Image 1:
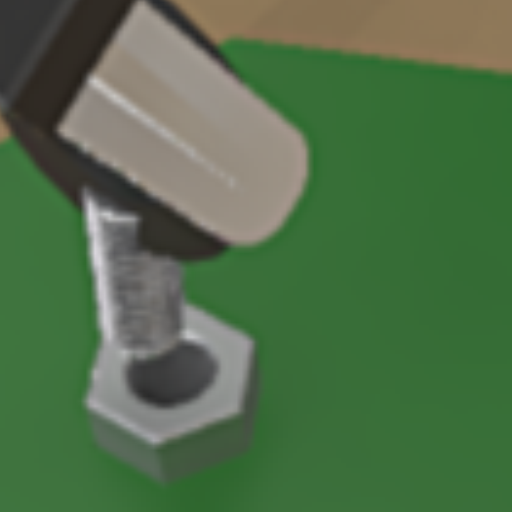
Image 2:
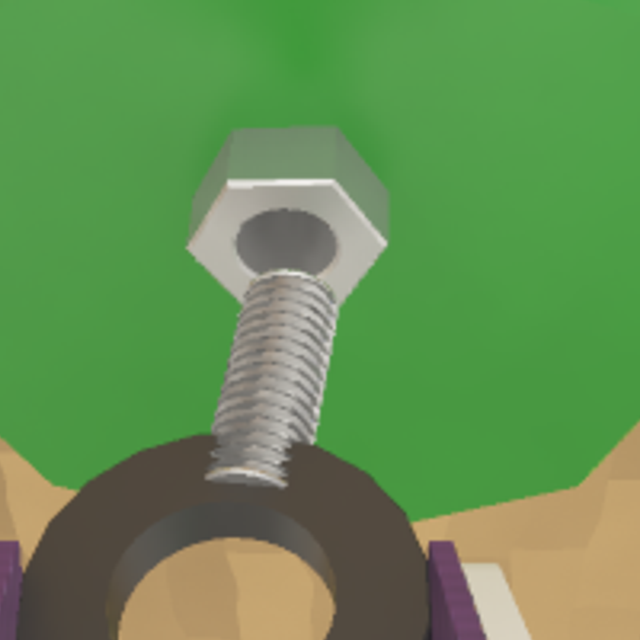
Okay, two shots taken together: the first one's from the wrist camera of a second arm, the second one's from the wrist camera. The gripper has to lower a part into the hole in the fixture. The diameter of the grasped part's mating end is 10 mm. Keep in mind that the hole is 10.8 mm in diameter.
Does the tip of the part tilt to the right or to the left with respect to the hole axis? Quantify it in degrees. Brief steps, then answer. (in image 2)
Tip at (291, 300)
30 mm back along its center line: (238, 549)
If it were straight, that would be at (275, 551)
The difference has a component of 37.3 px to the left
At about 11.29 px/mm, that's 37.3 / 11.29 = 3.3 mm
Its back end leans asin(3.3 / 30) = 6° that way, so its tip points to the right
=> 6° right
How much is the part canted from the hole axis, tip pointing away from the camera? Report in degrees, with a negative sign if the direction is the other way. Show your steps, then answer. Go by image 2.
Tip at (291, 300)
30 mm back along its center line: (238, 549)
If it were straight, that would be at (275, 551)
The difference has a component of 1.8 px further from the camera
At about 5.94 px/mm, that's 1.8 / 5.94 = 0.3 mm
Its back end leans asin(0.3 / 30) = 1° that way, so its tip points nearer to the camera
=> -1
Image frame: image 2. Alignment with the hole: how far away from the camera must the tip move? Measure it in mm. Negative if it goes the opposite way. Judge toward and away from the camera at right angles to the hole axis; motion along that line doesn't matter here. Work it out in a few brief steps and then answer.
Image 2: tip at (291, 300), hole at (286, 249)
Image 1: tip at (143, 325), hole at (170, 369)
Let g be the gap along the axis, d the offset away from image 2's camera, and s the offset to the right in image 2
s ≈ 1.0 mm
In image 2 it looks 5.1 mm out along the axis: 0.71 g + 0.71 d = 5.1
In image 1 it looks -1.9 mm across the axis (right is positive): 0.83 d - 0.56 s = -1.9
Solving: g = 8.8 mm, d = -1.6 mm
=> 1.6
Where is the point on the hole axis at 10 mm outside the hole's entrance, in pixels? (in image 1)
(158, 314)
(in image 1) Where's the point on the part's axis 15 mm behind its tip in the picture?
(135, 243)
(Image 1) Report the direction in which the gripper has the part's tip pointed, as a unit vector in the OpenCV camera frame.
[-0.05, 0.59, 0.81]
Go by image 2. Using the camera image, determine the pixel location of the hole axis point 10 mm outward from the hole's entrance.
(281, 319)
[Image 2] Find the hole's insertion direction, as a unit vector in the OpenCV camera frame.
[0.08, -0.82, 0.57]
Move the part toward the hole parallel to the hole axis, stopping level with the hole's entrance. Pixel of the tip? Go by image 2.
(296, 238)
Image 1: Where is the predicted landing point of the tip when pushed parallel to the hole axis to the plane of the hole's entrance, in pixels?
(154, 373)
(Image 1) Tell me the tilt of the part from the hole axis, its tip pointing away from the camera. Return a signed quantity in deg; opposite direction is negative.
5
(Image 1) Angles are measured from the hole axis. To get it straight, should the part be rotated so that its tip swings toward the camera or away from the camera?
Toward the camera
